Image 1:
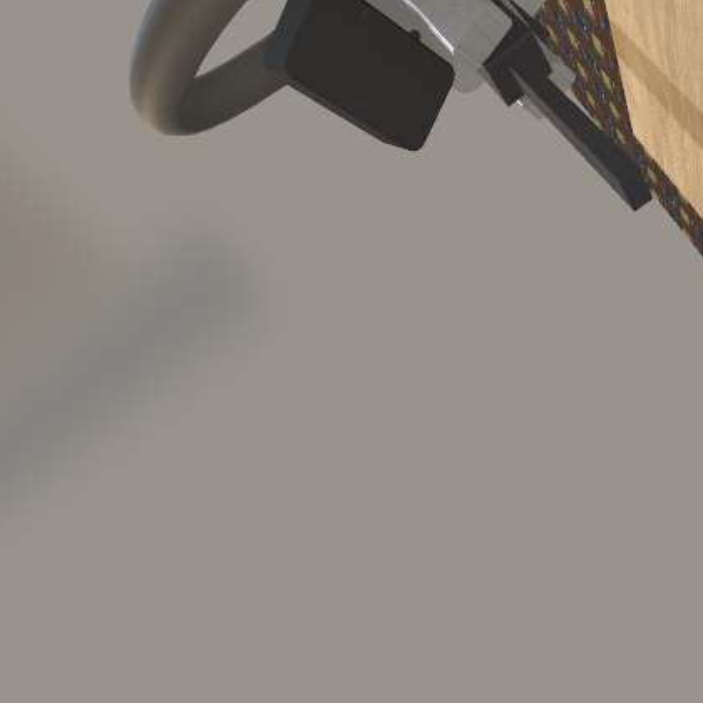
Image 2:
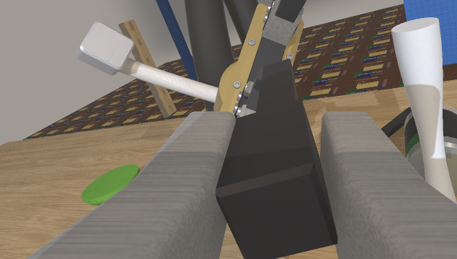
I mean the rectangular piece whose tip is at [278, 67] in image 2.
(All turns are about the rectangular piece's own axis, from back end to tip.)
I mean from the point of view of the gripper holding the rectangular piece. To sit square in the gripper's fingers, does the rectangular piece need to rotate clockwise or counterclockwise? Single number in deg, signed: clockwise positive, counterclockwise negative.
17.5
